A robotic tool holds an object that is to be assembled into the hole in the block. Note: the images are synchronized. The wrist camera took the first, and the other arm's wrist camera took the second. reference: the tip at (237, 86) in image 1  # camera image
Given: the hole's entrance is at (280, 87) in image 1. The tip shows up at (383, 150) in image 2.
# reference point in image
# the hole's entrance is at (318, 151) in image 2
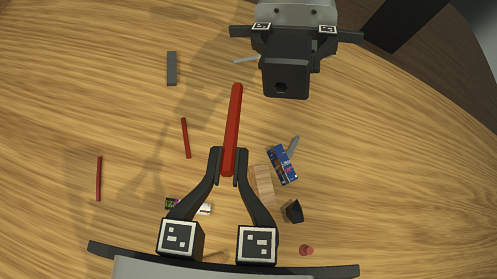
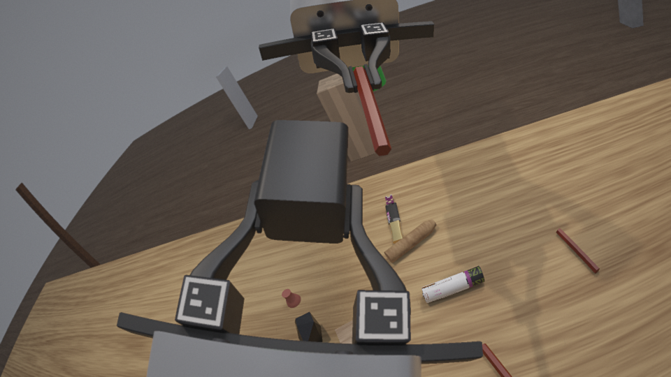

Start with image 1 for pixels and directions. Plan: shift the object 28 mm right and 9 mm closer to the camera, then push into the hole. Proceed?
No. Tilt the object's back end 10.0° left, pivoting on its tip. Turn it 7.1° counterclockwise, as seen from its back end. Then make that move, and guide it straight in.
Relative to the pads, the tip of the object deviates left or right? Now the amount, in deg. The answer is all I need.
0.0°
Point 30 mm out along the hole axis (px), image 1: (273, 118)
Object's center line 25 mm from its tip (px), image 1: (234, 112)
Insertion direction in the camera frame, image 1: [0.22, -0.74, 0.63]
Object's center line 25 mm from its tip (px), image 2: (373, 115)
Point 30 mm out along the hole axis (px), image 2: (323, 106)
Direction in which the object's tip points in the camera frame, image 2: [0.11, 0.78, -0.62]
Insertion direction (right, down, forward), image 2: [-0.05, 0.83, -0.56]
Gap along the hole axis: 2 mm
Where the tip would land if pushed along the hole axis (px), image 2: (383, 153)
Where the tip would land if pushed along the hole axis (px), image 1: (238, 84)
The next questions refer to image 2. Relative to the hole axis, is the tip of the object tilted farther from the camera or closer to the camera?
Closer
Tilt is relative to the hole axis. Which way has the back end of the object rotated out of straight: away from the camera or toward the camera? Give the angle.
Away from the camera, 4.4°
